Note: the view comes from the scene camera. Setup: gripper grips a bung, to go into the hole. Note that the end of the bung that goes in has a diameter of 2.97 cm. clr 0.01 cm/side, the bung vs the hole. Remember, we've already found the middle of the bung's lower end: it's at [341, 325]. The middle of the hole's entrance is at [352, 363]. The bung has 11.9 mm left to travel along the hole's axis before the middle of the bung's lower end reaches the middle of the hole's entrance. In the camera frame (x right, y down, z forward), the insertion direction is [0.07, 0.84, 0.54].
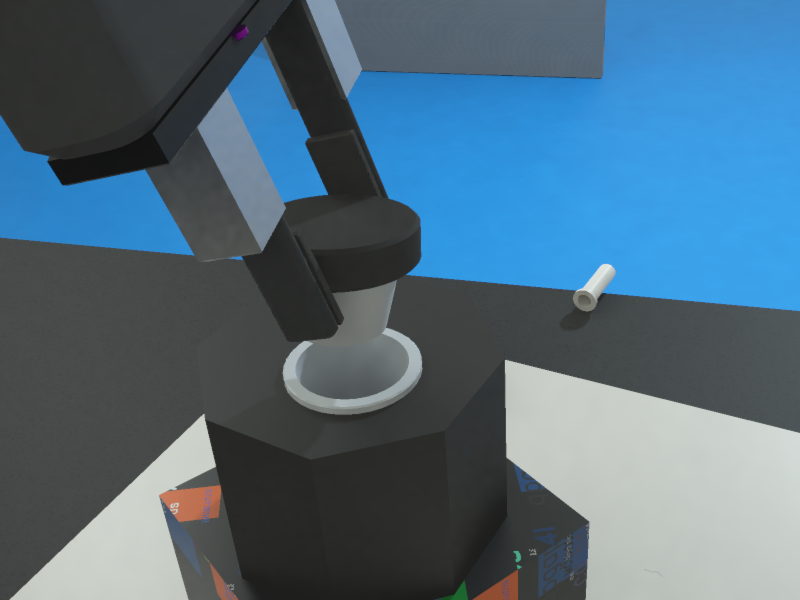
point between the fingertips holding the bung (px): [343, 268]
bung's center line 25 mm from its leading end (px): [336, 234]
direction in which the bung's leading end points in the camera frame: [0.03, 0.91, 0.42]
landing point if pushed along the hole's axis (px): [346, 362]
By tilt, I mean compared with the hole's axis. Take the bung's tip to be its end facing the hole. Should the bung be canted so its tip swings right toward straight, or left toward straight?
Right
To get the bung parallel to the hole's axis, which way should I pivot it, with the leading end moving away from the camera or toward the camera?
away
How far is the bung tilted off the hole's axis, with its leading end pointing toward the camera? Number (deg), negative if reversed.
+8
